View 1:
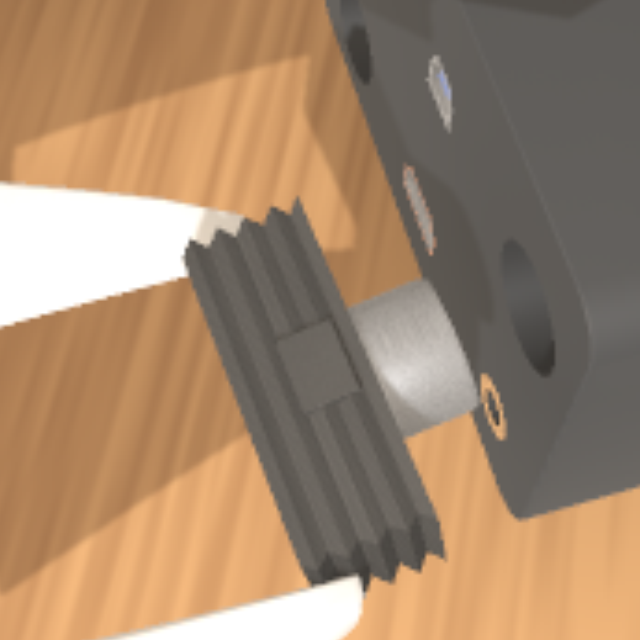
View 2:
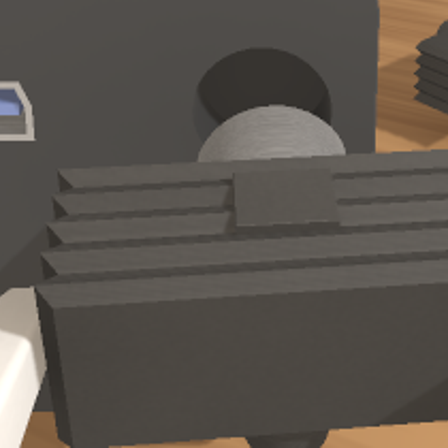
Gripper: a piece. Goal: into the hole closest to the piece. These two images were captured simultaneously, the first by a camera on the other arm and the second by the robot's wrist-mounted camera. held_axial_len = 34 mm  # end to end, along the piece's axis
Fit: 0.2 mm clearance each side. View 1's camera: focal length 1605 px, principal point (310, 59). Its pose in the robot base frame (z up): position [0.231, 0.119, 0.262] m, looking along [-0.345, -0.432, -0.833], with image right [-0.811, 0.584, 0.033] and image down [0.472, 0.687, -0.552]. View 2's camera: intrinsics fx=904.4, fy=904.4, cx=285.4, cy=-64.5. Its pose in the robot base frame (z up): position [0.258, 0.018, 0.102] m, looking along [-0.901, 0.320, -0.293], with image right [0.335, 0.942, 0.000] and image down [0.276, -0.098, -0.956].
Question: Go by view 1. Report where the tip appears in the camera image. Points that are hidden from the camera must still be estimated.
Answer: (451, 341)

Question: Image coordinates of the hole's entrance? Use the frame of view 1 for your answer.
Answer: (527, 307)

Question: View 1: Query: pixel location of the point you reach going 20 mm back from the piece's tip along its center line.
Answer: (331, 391)

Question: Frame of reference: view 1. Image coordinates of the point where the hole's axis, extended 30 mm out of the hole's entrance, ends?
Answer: (342, 355)

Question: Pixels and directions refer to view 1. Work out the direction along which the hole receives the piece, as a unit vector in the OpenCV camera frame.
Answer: [0.96, -0.21, 0.18]

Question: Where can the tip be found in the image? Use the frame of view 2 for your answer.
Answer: (271, 163)

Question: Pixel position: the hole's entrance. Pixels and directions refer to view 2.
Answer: (262, 111)

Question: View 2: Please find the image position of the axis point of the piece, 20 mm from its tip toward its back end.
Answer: (283, 270)

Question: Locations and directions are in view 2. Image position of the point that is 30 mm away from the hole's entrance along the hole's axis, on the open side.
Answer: (256, 226)

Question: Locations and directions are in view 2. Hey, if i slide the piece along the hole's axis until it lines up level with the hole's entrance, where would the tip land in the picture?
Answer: (272, 120)

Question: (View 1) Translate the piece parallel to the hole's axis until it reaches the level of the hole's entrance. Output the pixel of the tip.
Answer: (529, 320)

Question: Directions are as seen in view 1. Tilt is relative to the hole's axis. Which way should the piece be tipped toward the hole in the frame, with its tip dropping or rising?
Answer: dropping

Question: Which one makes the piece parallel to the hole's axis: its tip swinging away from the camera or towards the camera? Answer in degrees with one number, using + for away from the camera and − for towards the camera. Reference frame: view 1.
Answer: +7

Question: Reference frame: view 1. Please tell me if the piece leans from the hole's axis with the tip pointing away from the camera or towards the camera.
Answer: Towards

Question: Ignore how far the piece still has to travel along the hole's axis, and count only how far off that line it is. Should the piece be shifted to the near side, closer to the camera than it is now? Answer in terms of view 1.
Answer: Yes

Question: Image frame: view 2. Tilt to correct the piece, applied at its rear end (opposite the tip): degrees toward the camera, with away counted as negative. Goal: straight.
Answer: 9°

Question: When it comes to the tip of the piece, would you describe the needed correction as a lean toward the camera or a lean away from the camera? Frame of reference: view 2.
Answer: Away
